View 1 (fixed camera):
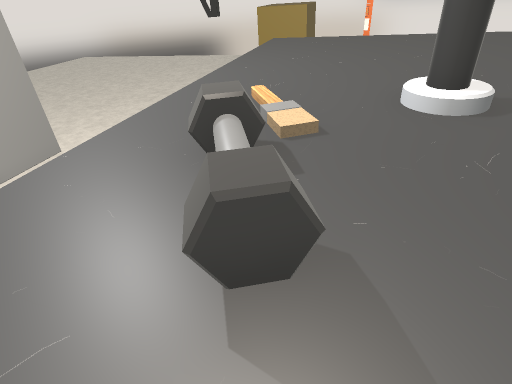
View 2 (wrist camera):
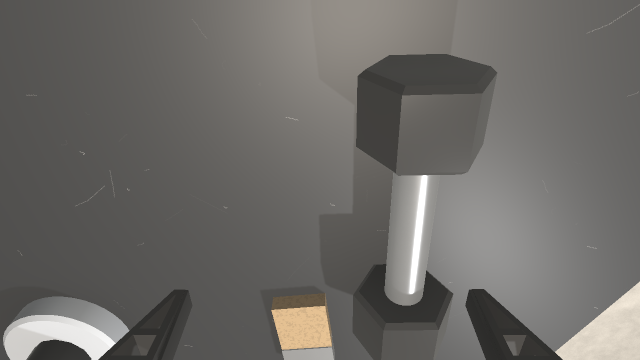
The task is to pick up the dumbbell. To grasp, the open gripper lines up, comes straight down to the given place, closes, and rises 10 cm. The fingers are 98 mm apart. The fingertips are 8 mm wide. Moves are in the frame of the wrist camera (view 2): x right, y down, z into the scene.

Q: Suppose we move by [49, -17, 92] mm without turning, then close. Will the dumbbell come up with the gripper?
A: Yes.

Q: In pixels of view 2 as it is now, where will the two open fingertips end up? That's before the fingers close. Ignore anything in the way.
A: [325, 222] and [493, 221]

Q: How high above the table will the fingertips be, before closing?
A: 23 mm

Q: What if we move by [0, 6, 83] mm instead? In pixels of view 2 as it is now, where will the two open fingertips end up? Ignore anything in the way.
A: [238, 265] and [412, 265]

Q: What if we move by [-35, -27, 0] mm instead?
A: [92, 221] and [367, 219]

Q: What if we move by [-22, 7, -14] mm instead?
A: [108, 331] and [412, 331]

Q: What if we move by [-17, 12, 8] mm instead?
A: [151, 324] and [413, 324]

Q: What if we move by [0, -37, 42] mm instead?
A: [220, 189] and [433, 188]

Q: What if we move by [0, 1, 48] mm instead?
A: [223, 270] and [429, 270]

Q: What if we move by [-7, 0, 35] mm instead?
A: [200, 274] and [421, 273]
